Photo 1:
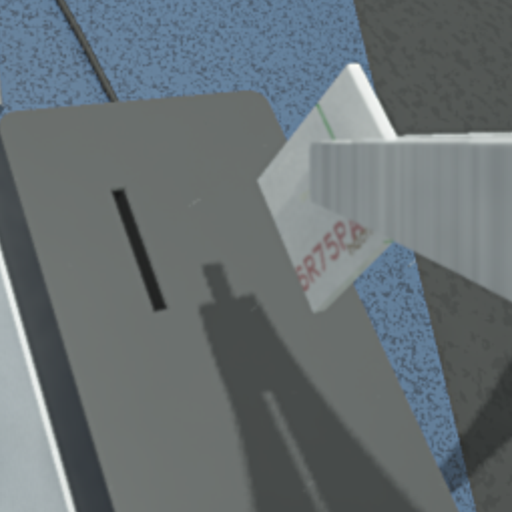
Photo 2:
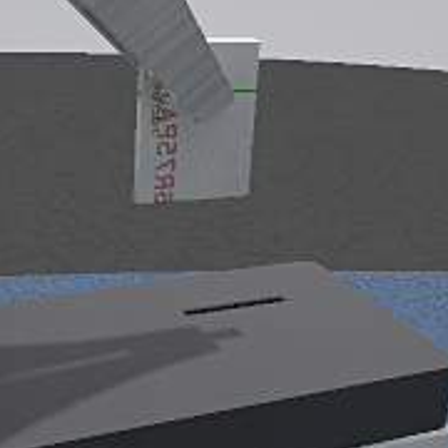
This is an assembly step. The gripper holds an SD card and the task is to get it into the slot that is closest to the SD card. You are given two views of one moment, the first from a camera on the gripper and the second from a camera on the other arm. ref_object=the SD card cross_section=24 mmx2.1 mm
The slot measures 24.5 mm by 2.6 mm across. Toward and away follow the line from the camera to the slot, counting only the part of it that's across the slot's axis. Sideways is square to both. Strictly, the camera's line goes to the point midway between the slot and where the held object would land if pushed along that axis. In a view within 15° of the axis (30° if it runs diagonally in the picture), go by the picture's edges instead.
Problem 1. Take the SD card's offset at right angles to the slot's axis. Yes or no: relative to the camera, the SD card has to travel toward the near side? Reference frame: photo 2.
No

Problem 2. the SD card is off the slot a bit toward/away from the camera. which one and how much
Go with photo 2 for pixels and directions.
toward, 16.1 mm

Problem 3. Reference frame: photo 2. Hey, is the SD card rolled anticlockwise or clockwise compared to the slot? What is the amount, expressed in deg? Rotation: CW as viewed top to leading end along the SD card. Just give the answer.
clockwise, 1.7 degrees

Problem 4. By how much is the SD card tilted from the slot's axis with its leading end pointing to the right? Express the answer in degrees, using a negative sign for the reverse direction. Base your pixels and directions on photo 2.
-0.8
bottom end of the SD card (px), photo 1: [289, 243]
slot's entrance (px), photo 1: [139, 247]
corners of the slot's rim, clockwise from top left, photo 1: [112, 189], [124, 188], [167, 307], [155, 310]
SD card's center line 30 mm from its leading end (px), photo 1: [381, 138]
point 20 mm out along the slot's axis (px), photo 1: [181, 190]
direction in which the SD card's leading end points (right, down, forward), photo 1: [-0.45, 0.64, 0.63]
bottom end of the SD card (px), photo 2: [191, 198]
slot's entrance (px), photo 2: [235, 305]
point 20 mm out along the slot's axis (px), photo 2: [241, 219]
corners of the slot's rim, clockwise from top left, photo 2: [183, 310], [280, 295], [286, 300], [188, 314]
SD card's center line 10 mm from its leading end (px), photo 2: [194, 150]
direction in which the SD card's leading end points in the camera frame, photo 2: [-0.05, 0.86, 0.51]
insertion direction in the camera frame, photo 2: [-0.03, 0.85, 0.53]
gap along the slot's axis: 29.3 mm
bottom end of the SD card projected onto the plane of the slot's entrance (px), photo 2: [185, 332]
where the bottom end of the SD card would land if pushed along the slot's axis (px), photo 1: [215, 322]
